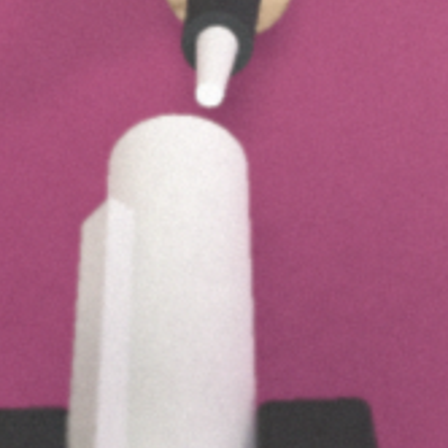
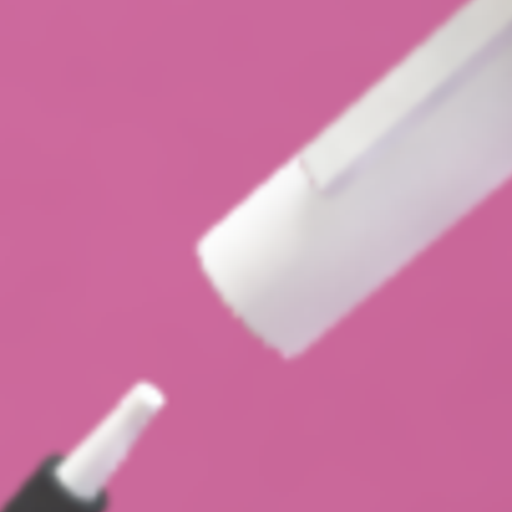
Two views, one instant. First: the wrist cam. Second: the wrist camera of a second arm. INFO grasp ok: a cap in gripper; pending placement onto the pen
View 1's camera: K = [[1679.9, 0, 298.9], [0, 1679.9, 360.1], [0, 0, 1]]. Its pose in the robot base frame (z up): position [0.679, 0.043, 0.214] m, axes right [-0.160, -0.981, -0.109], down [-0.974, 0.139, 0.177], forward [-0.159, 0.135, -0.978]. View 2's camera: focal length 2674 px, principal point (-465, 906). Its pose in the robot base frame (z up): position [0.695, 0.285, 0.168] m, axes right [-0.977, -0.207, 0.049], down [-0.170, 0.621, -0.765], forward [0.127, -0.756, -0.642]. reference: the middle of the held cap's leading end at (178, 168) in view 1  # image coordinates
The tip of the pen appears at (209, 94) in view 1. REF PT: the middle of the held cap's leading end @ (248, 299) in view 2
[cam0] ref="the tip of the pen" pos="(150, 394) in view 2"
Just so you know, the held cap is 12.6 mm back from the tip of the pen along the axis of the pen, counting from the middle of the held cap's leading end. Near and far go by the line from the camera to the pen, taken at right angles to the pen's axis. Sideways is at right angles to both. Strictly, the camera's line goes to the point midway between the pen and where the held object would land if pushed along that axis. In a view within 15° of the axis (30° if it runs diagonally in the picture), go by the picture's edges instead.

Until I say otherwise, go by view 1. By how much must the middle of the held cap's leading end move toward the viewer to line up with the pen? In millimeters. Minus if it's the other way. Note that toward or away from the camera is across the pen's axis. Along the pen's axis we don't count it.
+1.3
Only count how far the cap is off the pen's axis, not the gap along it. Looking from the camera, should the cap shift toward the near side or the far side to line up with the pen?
Near side
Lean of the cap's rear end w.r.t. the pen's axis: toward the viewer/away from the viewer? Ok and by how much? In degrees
Away, 9 deg
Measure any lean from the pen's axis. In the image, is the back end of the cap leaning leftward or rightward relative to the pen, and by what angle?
Rightward, 6°
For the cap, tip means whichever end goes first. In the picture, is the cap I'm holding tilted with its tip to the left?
Yes
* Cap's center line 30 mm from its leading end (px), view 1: (175, 415)
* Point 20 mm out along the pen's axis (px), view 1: (192, 201)
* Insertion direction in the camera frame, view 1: [0.03, -0.59, 0.81]
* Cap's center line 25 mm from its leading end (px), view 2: (494, 86)
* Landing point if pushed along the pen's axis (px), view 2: (155, 410)
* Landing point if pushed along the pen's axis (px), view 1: (189, 103)
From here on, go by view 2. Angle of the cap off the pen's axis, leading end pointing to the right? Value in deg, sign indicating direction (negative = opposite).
-9
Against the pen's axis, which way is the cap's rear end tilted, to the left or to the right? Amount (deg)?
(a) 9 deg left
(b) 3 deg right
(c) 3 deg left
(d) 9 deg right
d
